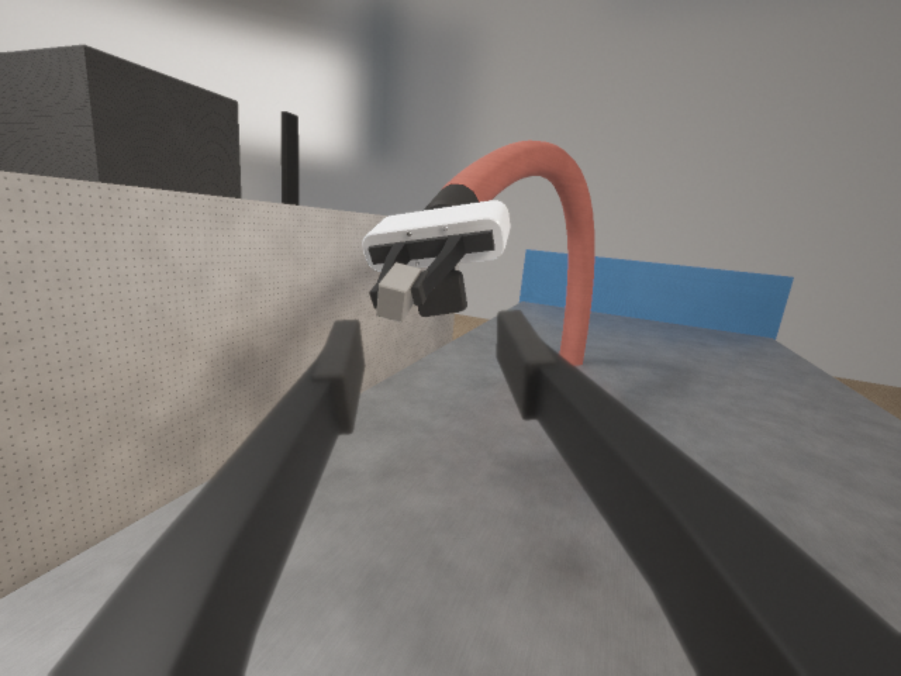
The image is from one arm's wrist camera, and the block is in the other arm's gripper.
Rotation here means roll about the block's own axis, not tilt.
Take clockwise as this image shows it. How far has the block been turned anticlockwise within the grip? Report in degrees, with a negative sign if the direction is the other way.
-22

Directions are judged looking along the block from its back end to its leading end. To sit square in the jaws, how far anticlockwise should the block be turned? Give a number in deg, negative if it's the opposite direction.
-22

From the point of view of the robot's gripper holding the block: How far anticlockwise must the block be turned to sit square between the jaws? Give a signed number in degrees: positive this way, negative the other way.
-22
